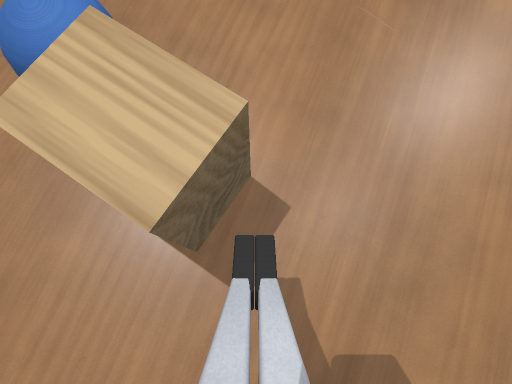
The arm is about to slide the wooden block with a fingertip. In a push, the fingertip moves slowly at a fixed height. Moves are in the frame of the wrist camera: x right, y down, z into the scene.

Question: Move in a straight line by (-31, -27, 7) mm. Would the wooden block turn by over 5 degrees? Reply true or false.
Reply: false

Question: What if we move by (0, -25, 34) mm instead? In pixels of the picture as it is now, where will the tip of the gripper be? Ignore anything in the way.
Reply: (255, 177)

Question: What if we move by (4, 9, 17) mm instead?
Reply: (265, 260)

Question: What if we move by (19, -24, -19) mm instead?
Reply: (320, 172)

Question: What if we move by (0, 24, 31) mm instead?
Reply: (254, 287)

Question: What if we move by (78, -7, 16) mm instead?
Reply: (448, 221)

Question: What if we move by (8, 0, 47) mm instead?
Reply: (271, 229)

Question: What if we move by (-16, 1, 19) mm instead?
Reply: (216, 238)
